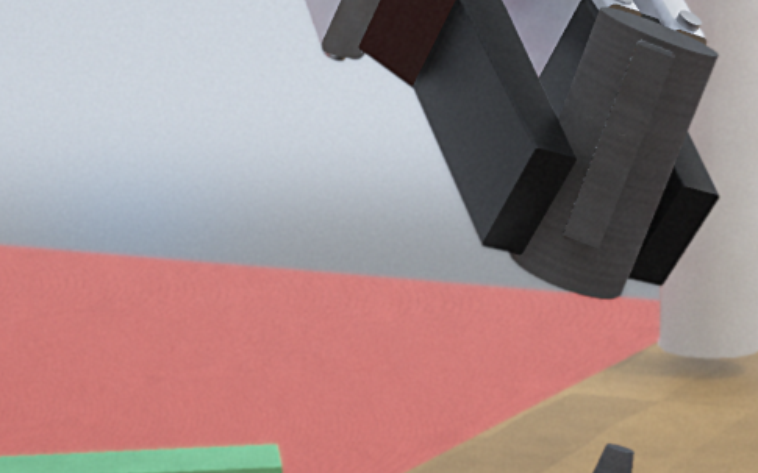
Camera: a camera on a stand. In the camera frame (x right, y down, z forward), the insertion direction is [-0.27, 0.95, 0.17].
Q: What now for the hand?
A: Tilt the gripped marker cap's back end 6 degrees left and 9 degrees away from the camera, pivoting on its leading end. Move the gripped marker cap 15.6 mm right and 24.2 mm toward the camera. Then slide it straight on.
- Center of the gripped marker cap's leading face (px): (564, 273)
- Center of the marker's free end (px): (620, 448)
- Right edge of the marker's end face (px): (634, 452)
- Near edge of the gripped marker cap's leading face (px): (557, 288)
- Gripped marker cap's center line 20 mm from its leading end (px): (609, 158)
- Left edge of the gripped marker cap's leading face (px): (508, 251)
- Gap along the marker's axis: 20.4 mm
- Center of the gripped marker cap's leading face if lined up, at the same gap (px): (658, 316)
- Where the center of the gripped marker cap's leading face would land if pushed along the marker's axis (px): (531, 394)
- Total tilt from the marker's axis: 11 degrees
